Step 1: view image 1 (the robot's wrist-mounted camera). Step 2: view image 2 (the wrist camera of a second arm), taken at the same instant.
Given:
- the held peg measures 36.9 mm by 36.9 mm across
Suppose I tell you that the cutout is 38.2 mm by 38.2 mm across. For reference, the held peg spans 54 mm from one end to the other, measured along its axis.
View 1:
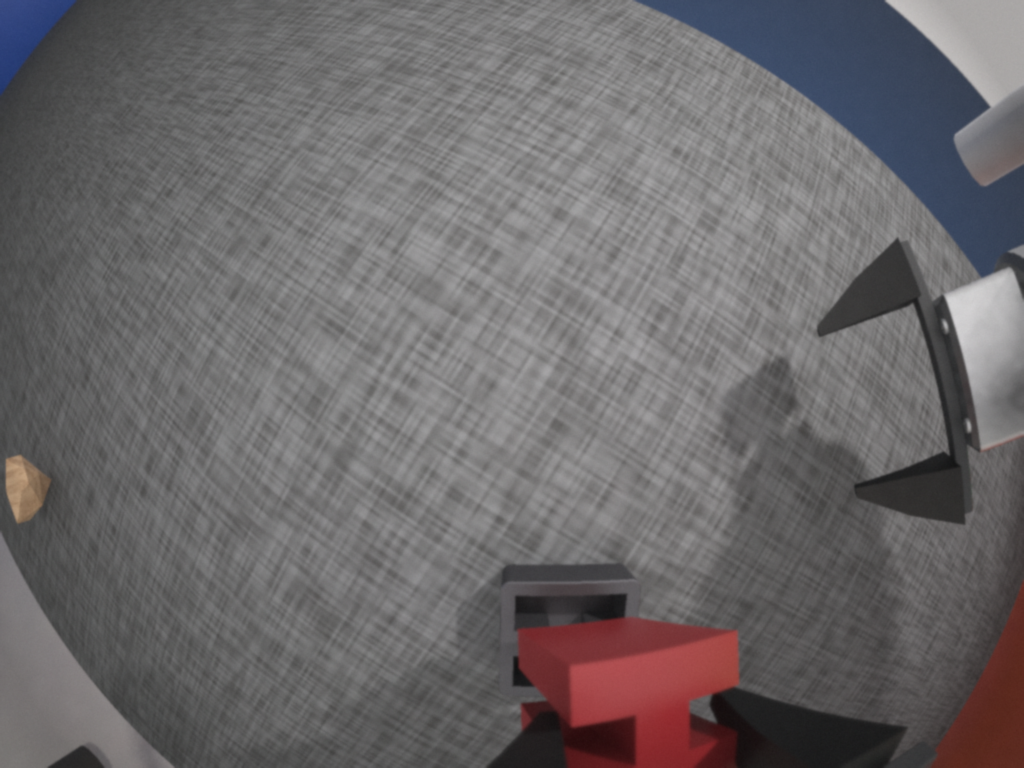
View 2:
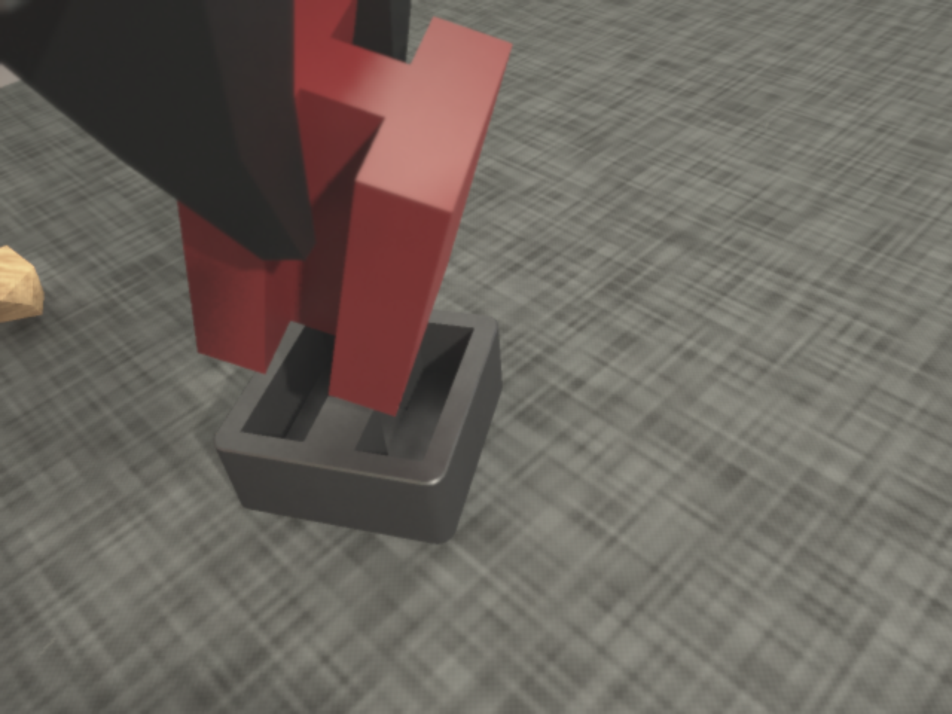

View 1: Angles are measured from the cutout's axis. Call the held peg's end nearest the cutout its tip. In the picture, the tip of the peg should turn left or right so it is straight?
right
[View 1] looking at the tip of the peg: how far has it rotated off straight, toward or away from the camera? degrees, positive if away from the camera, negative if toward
+17°
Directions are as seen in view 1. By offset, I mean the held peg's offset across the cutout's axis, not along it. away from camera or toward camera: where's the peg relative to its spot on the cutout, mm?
away from camera, 3 mm
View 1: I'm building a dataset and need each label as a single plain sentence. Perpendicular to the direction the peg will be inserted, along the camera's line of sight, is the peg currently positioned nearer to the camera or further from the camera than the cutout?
It is positioned further from the camera.
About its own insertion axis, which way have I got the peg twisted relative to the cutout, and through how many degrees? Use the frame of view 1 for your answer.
Counterclockwise, through 2 degrees.
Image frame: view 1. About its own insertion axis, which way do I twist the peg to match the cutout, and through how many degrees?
Clockwise, through 2 degrees.
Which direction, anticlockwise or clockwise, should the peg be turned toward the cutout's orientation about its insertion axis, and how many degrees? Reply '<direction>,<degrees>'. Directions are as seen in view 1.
clockwise,2
